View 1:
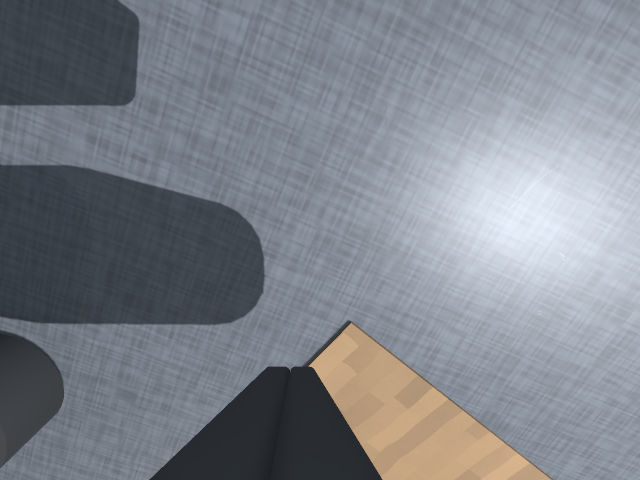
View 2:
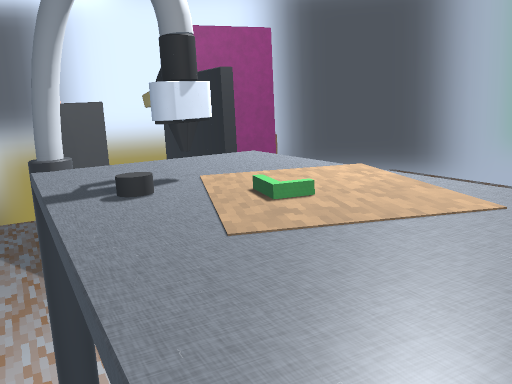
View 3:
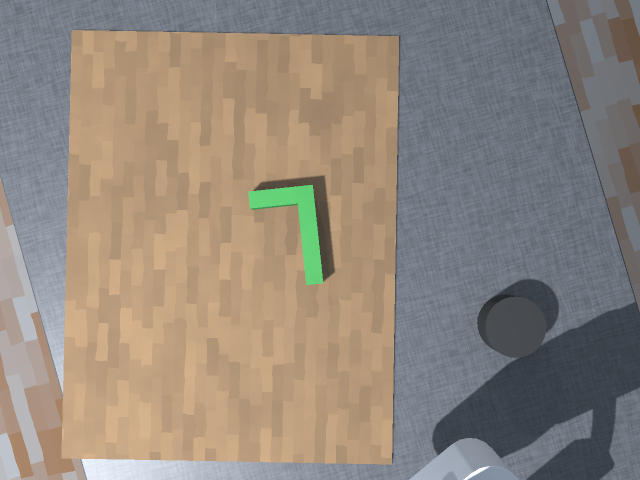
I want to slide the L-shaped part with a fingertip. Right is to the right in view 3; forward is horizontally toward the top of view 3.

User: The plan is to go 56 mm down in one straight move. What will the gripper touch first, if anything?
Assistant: The table
